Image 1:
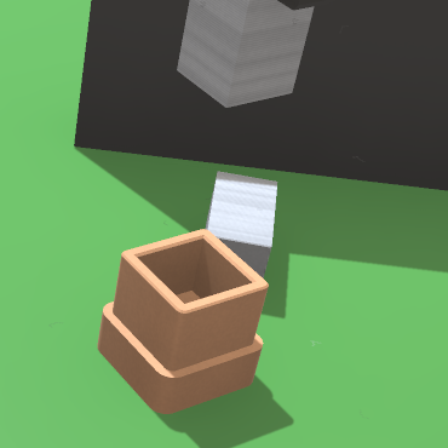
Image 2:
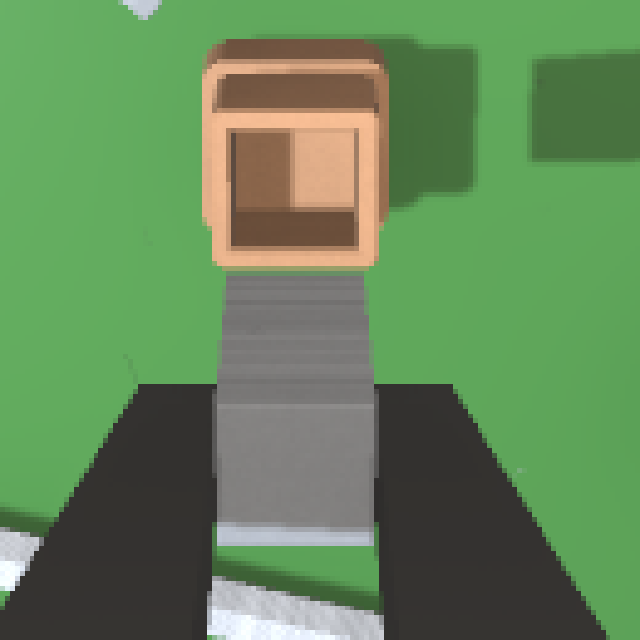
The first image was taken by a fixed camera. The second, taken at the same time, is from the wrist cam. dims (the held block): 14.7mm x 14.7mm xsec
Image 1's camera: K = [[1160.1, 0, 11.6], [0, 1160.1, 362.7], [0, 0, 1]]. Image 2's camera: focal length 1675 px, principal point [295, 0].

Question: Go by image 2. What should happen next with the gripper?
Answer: It's lined up and straight, so push it straight in.
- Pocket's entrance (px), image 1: [194, 267]
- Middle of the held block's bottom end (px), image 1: [233, 82]
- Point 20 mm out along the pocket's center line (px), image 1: [212, 182]
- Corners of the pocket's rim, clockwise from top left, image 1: [137, 255], [203, 236], [253, 280], [185, 301]
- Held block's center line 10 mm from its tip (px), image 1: [245, 29]
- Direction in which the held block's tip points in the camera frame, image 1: [-0.07, 0.75, 0.65]
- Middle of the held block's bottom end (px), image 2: [295, 333]
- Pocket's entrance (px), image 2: [295, 190]
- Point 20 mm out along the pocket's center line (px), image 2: [295, 253]
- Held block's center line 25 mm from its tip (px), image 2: [295, 454]
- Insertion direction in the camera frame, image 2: [0.00, -0.27, 0.96]
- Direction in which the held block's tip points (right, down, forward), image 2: [0.00, -0.26, 0.97]
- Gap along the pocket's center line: 41 mm
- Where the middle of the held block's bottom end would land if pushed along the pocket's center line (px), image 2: [295, 191]
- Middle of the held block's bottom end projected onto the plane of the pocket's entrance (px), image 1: [194, 268]
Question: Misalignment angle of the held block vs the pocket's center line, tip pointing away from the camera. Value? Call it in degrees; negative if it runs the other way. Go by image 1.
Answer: 0
